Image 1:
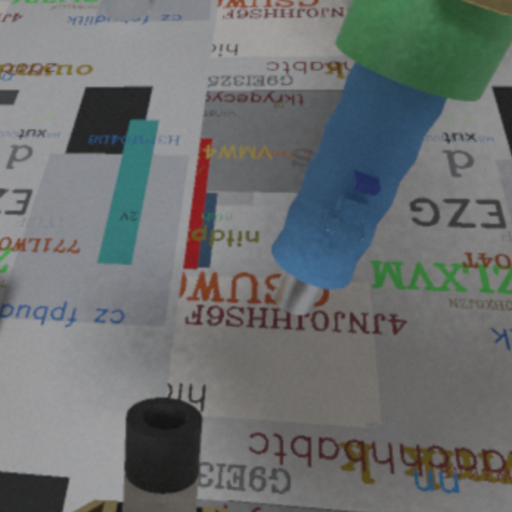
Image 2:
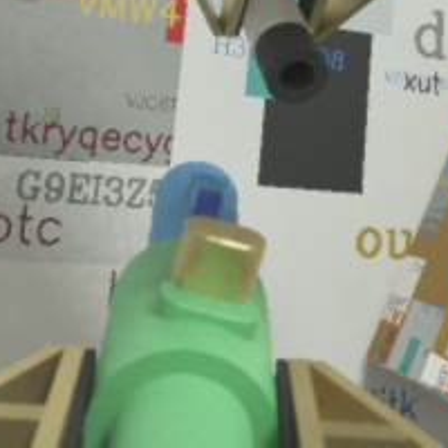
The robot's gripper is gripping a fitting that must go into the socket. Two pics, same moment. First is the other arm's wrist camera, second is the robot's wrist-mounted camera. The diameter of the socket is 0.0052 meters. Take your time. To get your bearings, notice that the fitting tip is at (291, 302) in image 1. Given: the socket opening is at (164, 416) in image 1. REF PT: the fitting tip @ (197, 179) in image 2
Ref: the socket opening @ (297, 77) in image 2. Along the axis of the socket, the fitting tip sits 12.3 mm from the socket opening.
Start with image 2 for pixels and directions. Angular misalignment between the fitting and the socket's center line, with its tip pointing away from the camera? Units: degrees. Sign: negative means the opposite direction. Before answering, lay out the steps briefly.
Tip at (197, 179)
30 mm back along its center line: (189, 307)
If it were straight, that would be at (248, 382)
The difference has a component of 73.8 px towards the camera
At about 7.07 px/mm, that's 73.8 / 7.07 = 10.4 mm
Its tail end leans asin(10.4 / 30) = 20° that way, so its tip points away from the camera
Answer: 20

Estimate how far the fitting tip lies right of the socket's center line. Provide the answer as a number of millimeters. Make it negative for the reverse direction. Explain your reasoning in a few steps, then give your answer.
Tip at (197, 179), socket at (297, 77)
Gap along the axis ≈ 12.3 mm
Pushed straight in, it lands at (182, 119)
Its miss has a component of 122.2 px left
Scale that way ≈ 7.29 px/mm
Offset = 122.2 / 7.29 = 16.8 mm
Answer: -16.8

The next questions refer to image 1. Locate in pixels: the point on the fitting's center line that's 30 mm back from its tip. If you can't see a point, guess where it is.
(404, 72)

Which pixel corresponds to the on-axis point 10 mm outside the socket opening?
(168, 338)

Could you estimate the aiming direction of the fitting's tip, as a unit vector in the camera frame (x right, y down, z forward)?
[-0.28, 0.81, 0.52]

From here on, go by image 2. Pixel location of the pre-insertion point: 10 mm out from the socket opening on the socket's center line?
(317, 122)

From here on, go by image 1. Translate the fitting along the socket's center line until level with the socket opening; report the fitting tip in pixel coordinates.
(282, 391)

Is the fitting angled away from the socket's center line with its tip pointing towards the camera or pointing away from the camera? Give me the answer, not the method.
Away

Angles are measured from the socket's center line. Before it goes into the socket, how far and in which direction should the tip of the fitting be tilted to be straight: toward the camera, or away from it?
15° toward the camera
